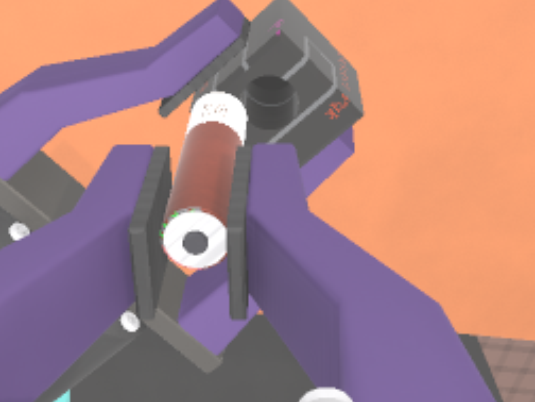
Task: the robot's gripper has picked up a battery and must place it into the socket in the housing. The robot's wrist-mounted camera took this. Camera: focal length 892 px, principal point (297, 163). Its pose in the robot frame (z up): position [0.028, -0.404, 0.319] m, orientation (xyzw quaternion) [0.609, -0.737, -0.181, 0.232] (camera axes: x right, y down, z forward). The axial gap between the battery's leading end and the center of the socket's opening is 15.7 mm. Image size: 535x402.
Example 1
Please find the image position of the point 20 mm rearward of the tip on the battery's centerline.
(210, 165)
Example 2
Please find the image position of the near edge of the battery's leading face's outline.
(221, 92)
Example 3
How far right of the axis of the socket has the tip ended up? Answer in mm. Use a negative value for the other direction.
-9.5
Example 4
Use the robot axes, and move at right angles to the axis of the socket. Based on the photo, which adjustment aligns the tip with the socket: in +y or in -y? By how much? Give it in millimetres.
8.2 mm -y
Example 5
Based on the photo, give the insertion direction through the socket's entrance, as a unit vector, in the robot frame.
[-0.14, -0.10, -0.99]
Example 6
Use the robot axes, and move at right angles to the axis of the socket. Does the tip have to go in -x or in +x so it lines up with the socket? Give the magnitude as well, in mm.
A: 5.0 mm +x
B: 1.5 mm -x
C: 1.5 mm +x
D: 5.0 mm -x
D
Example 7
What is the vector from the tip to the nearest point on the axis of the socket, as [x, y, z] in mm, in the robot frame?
[-5.0, -8.2, 1.5]
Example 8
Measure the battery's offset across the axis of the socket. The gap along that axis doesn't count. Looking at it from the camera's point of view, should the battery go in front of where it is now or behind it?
behind
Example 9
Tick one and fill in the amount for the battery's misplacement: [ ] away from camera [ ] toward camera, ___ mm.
Toward camera, 2.5 mm
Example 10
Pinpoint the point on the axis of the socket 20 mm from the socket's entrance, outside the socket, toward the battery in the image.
(266, 145)
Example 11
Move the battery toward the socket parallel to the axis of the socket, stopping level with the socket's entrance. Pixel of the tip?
(224, 86)
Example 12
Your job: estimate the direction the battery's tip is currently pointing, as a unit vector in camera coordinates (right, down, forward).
[0.00, -0.45, 0.89]
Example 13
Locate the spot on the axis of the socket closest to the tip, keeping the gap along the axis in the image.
(267, 135)
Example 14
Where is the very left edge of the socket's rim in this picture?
(240, 99)
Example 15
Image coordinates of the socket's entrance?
(269, 103)
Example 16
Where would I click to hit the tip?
(219, 117)
